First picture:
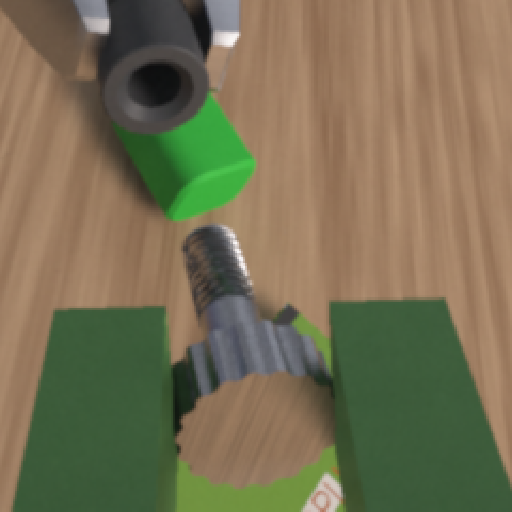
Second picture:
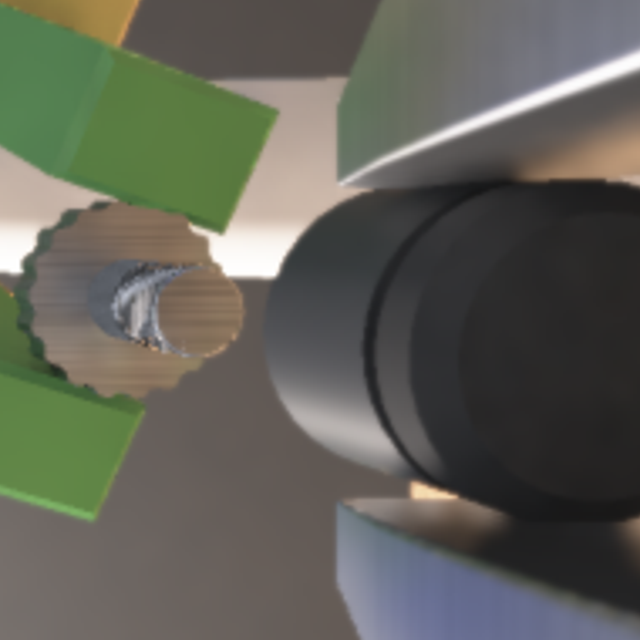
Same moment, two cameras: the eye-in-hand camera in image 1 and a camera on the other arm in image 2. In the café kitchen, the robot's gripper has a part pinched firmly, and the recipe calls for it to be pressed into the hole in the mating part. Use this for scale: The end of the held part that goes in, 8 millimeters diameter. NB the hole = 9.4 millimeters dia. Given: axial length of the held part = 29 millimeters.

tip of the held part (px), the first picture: [209, 244]
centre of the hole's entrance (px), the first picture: [155, 91]
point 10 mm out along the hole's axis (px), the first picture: [165, 129]
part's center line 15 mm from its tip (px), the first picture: [233, 333]
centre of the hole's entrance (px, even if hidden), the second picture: [403, 327]
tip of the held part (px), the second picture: [198, 312]
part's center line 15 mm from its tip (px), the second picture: [148, 303]
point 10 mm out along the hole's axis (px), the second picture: [343, 317]
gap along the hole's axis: 36.5 mm
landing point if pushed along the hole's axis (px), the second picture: [376, 344]
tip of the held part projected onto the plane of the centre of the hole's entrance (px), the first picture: [165, 84]
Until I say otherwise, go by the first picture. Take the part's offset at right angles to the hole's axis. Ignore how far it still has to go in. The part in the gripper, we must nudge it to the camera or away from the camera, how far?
Away from the camera, 1.0 mm.
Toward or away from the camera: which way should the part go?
Away from the camera
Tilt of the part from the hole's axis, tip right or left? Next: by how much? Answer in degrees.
0.0°
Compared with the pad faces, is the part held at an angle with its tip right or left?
left
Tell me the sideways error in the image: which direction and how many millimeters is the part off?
Right, 1.8 mm
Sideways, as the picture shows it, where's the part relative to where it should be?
Too far right
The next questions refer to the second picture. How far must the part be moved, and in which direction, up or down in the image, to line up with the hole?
1.4 mm up
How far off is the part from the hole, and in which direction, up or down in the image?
1.4 mm down
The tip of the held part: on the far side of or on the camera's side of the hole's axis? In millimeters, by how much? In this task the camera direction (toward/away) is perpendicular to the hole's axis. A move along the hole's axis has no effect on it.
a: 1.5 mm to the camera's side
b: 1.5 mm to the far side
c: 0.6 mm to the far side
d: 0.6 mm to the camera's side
a
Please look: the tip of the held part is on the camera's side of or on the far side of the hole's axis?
camera's side
